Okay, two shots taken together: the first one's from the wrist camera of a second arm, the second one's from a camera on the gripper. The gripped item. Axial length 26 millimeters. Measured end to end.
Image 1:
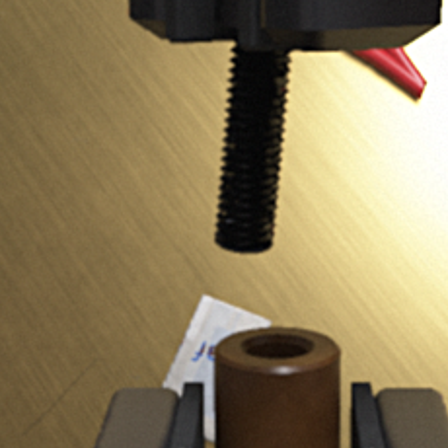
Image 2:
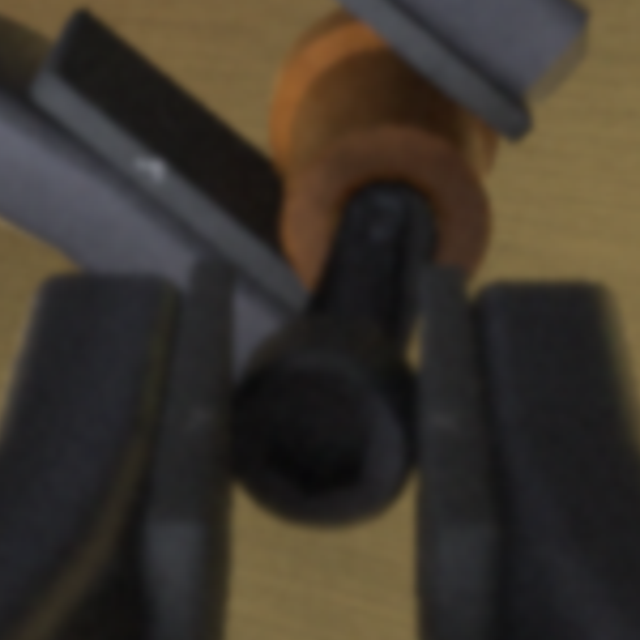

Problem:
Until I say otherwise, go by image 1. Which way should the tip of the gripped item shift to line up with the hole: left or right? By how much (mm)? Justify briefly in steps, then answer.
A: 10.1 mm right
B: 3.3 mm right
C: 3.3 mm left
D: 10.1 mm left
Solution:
Leading end at (243, 244), hole at (277, 345)
Gap along the axis ≈ 11.4 mm
Pushed straight in, it lands at (244, 356)
Its miss has a component of 33.0 px left
Scale that way ≈ 9.96 px/mm
Offset = 33.0 / 9.96 = 3.3 mm
Answer: B
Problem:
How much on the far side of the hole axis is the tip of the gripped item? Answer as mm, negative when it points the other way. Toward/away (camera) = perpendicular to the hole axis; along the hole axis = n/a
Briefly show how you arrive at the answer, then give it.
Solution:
Image 1: leading end at (243, 244), hole at (277, 345)
Image 2: leading end at (389, 232), hole at (388, 228)
Let g be the gap along the axis, d the offset away from image 1's camera, and s the offset to the right in image 1
s ≈ -3.3 mm
In image 1 it looks 9.8 mm out along the axis: 0.94 g + 0.33 d + 0.01 s = 9.8
In image 2 it looks 0.0 mm across the axis (right is positive): 0.75 d - 0.66 s = 0.0
Solving: g = 11.5 mm, d = -2.9 mm
Answer: -2.9
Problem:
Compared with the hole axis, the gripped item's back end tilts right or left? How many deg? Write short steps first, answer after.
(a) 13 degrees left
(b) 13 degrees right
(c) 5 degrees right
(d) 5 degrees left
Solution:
Leading end at (243, 244)
10 mm back along its center line: (252, 145)
If it were straight, that would be at (243, 142)
The difference has a component of 9.9 px right
At about 10.5 px/mm, that's 9.9 / 10.5 = 0.9 mm
Its back end leans asin(0.9 / 10) = 5° that way, so its leading end points left
Answer: c
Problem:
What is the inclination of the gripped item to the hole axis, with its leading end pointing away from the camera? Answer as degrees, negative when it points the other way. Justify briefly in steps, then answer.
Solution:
Leading end at (243, 244)
10 mm back along its center line: (252, 145)
If it were straight, that would be at (243, 142)
The difference has a component of 1.8 px closer to the camera
At about 1.66 px/mm, that's 1.8 / 1.66 = 1.1 mm
Its back end leans asin(1.1 / 10) = 6° that way, so its leading end points farther from the camera
Answer: 6
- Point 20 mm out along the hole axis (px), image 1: (277, 152)
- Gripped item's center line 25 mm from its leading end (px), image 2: (320, 437)
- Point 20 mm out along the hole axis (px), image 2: (393, 370)
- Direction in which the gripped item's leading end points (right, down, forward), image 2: [0.14, -0.21, 0.97]
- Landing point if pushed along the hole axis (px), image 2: (386, 161)
